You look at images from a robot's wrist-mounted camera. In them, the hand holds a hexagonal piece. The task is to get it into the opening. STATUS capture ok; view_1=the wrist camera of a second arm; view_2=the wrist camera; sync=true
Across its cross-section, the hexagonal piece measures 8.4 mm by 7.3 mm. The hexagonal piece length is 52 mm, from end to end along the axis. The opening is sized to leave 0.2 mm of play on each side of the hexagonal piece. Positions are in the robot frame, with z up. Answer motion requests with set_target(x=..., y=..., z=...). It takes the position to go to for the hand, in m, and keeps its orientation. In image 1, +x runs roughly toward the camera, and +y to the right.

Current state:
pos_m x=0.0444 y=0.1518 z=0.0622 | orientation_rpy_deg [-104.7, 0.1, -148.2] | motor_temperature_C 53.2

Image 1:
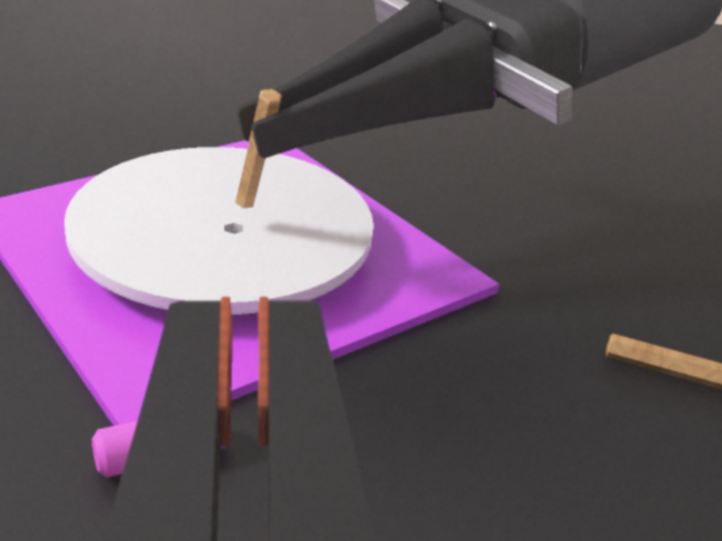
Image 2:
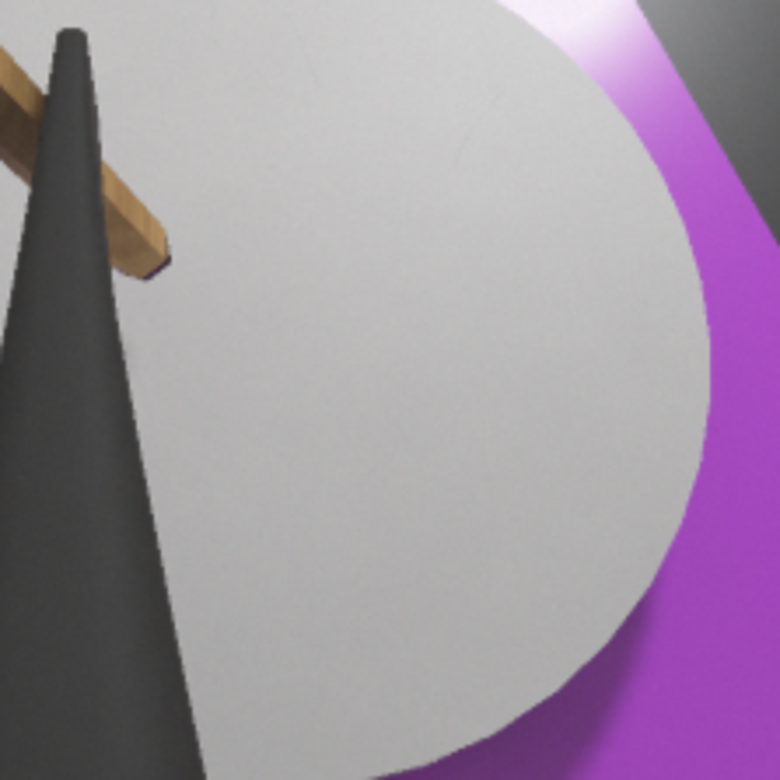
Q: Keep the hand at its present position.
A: set_target(x=0.0444, y=0.1518, z=0.0622)

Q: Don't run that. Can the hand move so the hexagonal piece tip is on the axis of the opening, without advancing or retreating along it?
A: set_target(x=0.0476, y=0.1484, z=0.0622)
